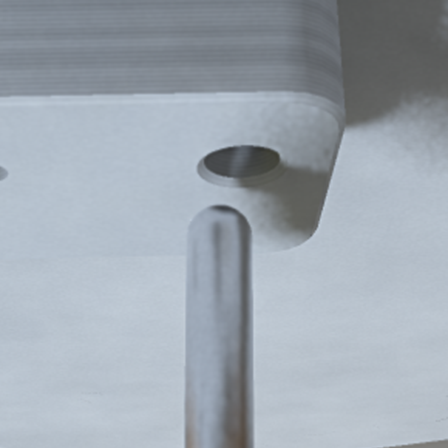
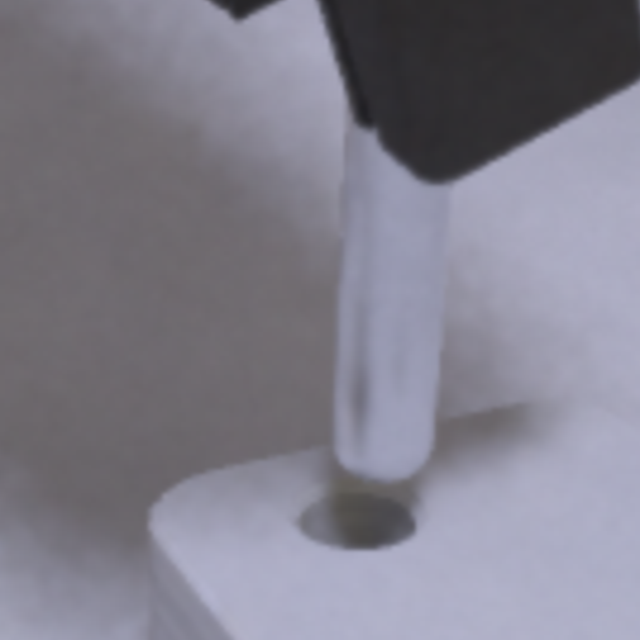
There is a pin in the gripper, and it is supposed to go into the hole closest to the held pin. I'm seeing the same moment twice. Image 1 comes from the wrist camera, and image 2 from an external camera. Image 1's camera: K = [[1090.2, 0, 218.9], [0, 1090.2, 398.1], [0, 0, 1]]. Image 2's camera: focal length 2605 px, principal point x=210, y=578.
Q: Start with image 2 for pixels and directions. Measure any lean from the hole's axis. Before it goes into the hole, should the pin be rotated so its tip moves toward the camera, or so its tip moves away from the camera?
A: It should be rotated so its tip moves toward the camera.
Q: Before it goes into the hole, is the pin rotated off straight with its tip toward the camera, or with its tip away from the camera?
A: It's rotated with its tip away from the camera.
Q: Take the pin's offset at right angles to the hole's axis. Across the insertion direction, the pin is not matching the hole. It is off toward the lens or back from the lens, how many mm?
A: Toward the lens, 2.5 mm.
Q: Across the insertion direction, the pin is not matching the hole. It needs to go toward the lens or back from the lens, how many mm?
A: Back from the lens, 2.5 mm.
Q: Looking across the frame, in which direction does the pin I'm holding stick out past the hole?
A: To the right.
